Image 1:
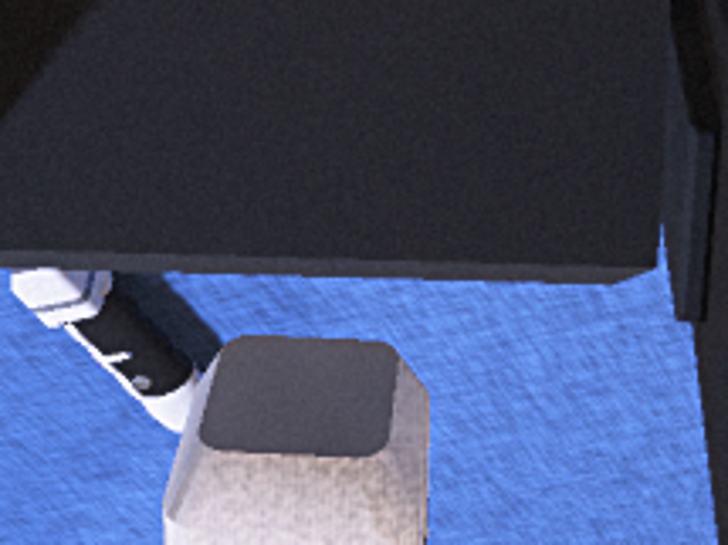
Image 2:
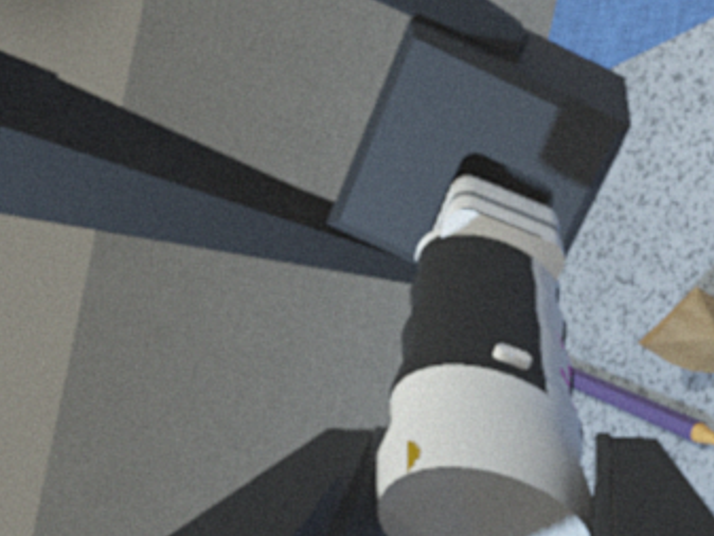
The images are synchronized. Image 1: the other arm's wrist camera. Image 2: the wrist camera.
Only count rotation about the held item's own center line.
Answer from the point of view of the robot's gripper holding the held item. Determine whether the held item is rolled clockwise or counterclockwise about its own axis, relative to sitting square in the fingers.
clockwise
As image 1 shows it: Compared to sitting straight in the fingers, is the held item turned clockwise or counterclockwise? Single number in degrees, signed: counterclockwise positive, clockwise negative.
23
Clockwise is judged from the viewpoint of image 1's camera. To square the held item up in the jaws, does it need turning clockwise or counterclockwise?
clockwise
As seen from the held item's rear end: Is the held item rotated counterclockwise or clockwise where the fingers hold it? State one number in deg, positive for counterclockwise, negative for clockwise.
-23
